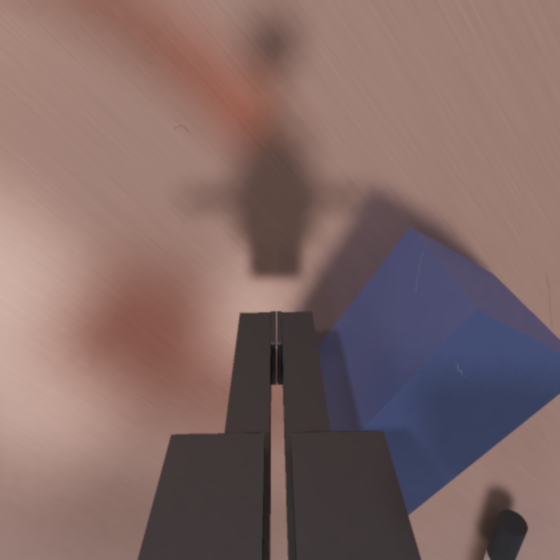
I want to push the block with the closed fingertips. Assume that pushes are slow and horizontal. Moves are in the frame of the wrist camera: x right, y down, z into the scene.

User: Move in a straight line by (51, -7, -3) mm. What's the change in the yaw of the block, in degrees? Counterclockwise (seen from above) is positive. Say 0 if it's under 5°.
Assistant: -29

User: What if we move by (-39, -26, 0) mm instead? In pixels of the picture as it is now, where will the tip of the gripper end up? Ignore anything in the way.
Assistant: (170, 258)

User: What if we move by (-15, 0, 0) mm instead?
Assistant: (235, 331)

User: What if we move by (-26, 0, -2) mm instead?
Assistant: (205, 331)

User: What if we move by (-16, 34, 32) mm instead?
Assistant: (240, 396)

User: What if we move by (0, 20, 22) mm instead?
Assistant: (276, 371)
